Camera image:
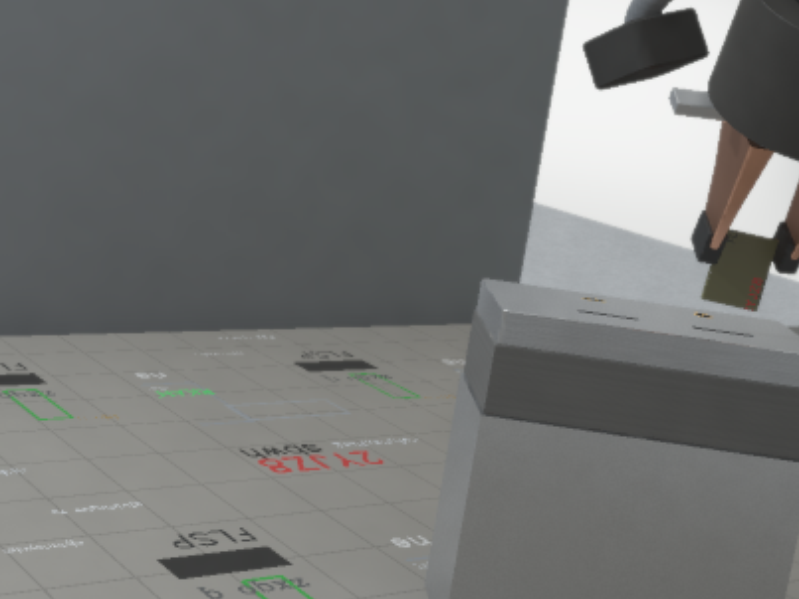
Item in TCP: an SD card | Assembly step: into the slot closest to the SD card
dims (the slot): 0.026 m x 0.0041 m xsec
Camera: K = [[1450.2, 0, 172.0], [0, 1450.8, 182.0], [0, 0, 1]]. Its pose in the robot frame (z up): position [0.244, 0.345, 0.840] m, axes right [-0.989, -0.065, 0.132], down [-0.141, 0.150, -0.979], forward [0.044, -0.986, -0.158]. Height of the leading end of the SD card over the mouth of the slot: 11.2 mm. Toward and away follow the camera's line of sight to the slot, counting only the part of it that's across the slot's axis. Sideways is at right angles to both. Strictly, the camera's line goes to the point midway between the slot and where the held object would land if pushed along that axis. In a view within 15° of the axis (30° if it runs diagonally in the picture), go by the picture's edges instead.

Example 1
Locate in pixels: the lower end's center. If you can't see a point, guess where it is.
(728, 305)
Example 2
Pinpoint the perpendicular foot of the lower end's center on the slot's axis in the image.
(728, 306)
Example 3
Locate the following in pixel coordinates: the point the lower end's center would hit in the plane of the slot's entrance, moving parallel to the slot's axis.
(723, 330)
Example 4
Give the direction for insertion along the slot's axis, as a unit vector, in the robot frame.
[0.00, 0.00, -1.00]
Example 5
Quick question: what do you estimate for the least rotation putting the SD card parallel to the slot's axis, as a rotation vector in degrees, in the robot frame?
[0, 5, 0]
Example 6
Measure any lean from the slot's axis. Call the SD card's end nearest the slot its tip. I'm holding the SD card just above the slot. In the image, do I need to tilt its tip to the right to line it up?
Yes
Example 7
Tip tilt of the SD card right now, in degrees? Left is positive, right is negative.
+5°
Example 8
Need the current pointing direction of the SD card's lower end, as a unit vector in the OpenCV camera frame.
[-0.22, 0.96, 0.17]
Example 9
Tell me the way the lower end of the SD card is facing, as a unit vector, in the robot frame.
[0.09, -0.01, -1.00]
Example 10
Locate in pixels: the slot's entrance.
(723, 331)
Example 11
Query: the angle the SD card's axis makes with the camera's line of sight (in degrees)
81 degrees
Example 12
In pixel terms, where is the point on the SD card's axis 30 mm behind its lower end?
(748, 238)
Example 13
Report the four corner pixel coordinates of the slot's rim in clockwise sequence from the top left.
(691, 326), (752, 334), (755, 337), (693, 328)
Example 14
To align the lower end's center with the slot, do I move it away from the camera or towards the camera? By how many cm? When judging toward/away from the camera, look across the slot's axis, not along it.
Can't tell exactly from this view: somewhere between 1.8 cm towards and 0.1 cm away. A closer look or another angle would help.
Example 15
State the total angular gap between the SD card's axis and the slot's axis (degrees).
5 degrees
